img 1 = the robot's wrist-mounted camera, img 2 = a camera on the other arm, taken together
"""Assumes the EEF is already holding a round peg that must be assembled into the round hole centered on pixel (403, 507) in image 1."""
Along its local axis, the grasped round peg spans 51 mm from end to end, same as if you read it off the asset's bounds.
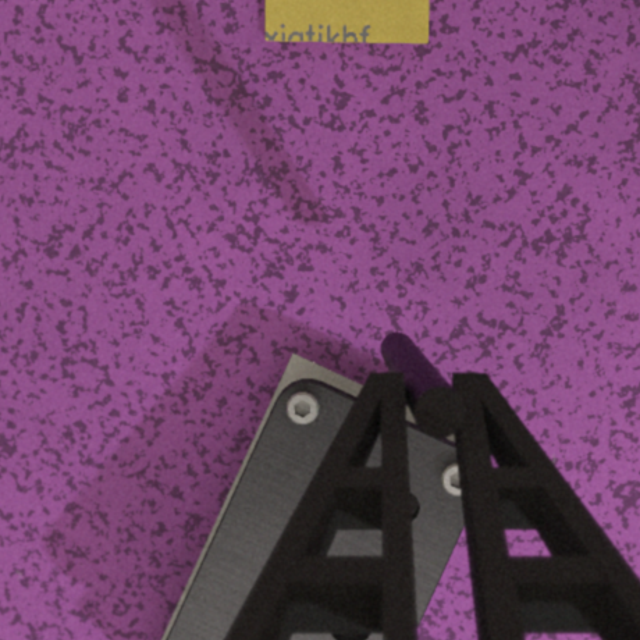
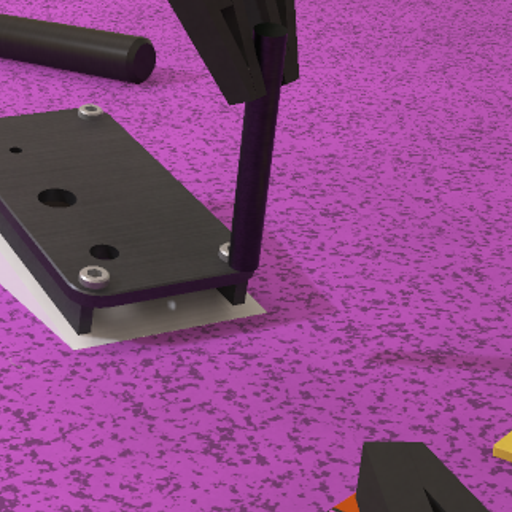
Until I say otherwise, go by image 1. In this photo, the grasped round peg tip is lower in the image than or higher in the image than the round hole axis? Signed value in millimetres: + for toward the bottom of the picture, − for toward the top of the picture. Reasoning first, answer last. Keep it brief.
Leading end at (397, 348), round hole at (403, 507)
Gap along the axis ≈ 11.9 mm
Pushed straight in, it lands at (395, 339)
Its miss has a component of 167.6 px toward the top of the picture
Scale that way ≈ 5.07 px/mm
Offset = 167.6 / 5.07 = 33.1 mm
So: -33.1
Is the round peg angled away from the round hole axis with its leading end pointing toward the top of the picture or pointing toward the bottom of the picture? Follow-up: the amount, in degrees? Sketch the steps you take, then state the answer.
Leading end at (397, 348)
50 mm back along its center line: (438, 411)
If it were straight, that would be at (408, 411)
The difference has a component of 0.2 px toward the top of the picture
At about 8.38 px/mm, that's 0.2 / 8.38 = 0.0 mm
Its rear end leans asin(0.0 / 50) = 0° that way
So: 0°
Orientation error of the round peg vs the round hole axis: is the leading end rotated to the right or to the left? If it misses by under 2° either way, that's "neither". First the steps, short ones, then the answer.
Leading end at (397, 348)
50 mm back along its center line: (438, 411)
If it were straight, that would be at (408, 411)
The difference has a component of 30.7 px to the right
At about 8.36 px/mm, that's 30.7 / 8.36 = 3.7 mm
Its rear end leans asin(3.7 / 50) = 4° that way, so its leading end points to the left
So: left
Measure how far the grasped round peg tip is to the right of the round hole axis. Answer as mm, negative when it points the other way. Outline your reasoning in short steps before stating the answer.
Leading end at (397, 348), round hole at (403, 507)
Gap along the axis ≈ 11.9 mm
Pushed straight in, it lands at (395, 339)
Its miss has a component of 8.0 px to the left
Scale that way ≈ 5.05 px/mm
Offset = 8.0 / 5.05 = 1.6 mm
So: -1.6
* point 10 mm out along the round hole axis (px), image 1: (405, 526)
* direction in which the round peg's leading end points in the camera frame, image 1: [-0.07, 0.01, 1.00]
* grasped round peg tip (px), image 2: (243, 263)
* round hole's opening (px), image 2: (104, 252)
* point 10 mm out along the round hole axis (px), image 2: (108, 211)
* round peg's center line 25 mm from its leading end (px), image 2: (256, 154)
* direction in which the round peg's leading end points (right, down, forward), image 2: [-0.01, 0.85, 0.52]
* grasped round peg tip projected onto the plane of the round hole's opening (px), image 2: (235, 313)
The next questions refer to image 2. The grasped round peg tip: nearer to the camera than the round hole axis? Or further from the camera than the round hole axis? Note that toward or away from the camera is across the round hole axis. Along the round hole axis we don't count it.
nearer
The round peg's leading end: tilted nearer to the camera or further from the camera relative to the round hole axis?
further
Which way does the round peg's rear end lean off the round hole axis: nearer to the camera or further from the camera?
nearer
